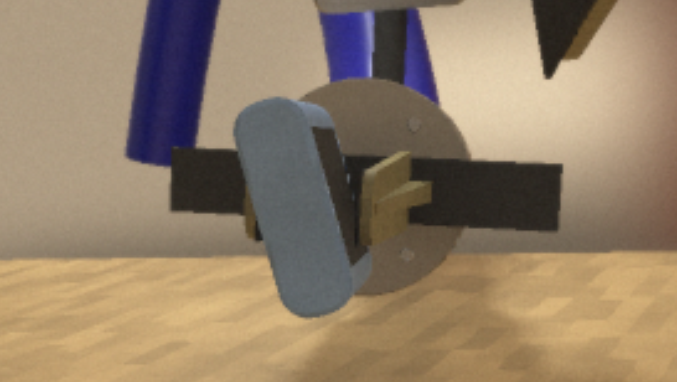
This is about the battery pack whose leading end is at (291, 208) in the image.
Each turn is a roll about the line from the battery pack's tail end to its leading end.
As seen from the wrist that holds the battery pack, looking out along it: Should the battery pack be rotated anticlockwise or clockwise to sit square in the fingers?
anticlockwise
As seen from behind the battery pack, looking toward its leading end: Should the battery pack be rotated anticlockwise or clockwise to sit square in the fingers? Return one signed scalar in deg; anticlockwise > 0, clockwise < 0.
18.8
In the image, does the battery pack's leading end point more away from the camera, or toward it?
toward
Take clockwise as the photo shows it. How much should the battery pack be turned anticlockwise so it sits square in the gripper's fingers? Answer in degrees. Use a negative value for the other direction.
-18.8
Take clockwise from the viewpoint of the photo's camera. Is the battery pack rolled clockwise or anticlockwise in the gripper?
anticlockwise
